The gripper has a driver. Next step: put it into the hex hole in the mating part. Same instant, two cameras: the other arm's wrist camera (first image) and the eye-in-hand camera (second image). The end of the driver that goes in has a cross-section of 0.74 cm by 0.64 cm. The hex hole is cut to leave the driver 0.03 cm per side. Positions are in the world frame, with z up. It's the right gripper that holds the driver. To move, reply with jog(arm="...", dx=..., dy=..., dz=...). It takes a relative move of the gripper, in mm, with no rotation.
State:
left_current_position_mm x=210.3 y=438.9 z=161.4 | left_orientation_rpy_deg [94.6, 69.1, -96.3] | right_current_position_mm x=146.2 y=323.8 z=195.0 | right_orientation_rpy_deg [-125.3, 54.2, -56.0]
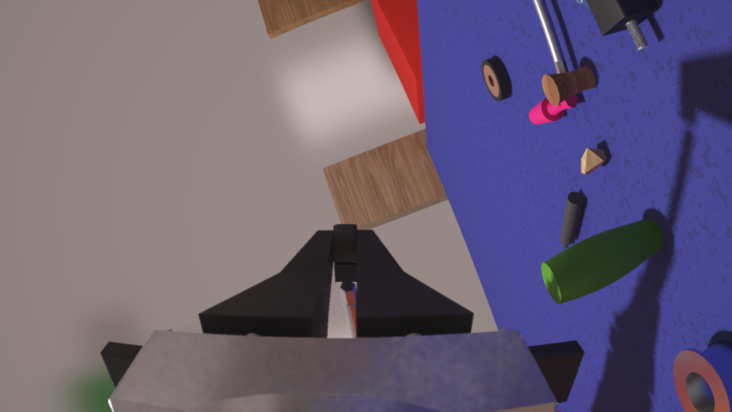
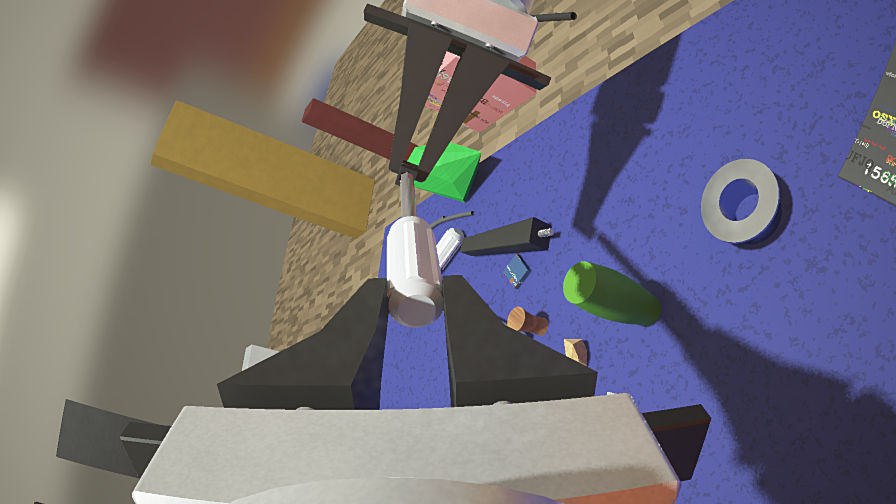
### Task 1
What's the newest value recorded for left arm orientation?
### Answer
[94.6, 69.1, -96.3]
